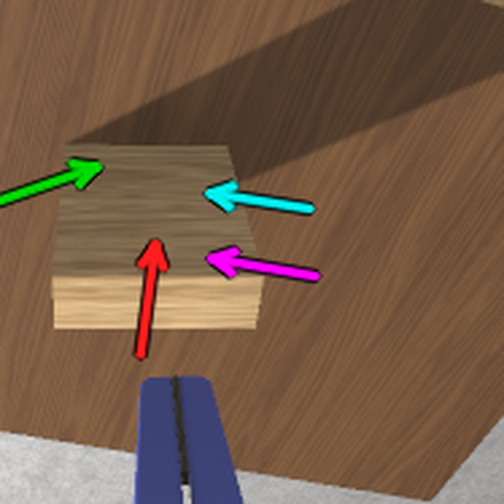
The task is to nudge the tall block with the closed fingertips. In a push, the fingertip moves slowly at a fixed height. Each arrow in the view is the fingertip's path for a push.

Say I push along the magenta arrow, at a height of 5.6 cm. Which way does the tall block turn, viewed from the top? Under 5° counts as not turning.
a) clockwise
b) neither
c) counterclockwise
b
